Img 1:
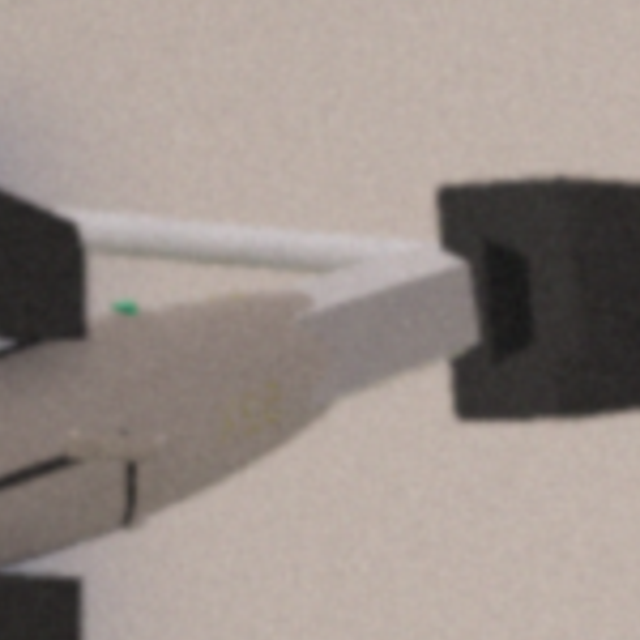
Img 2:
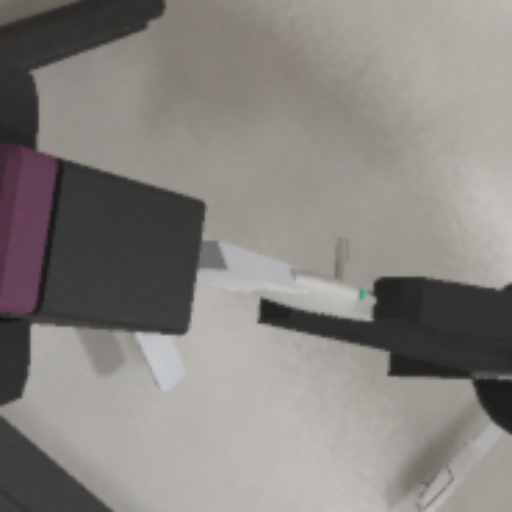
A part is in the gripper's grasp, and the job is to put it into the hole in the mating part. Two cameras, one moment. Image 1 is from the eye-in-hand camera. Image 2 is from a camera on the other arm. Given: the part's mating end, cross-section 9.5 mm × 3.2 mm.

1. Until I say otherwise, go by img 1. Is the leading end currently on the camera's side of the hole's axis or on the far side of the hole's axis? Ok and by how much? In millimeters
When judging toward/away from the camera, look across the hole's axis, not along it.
camera's side, 2.5 mm

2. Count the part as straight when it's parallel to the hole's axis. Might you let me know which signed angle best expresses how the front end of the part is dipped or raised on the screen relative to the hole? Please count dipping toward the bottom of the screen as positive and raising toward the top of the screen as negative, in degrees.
-10.4°

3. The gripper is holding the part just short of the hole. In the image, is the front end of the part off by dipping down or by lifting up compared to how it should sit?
up

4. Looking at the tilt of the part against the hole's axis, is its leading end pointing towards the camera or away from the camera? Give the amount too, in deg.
towards, 0.4°

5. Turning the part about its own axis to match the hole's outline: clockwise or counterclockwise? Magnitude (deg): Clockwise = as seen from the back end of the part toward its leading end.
counterclockwise, 2.6°

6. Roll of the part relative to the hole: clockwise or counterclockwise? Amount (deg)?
clockwise, 2.6°
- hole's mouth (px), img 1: x=508, y=301
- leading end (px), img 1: x=457, y=302
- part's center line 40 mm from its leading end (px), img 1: x=77, y=434
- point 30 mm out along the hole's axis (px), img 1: x=265, y=310
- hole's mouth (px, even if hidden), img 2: x=112, y=262
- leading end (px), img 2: x=189, y=254
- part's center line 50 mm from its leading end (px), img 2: x=356, y=305
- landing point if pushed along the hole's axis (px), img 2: x=117, y=237
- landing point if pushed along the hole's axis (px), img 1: x=534, y=299
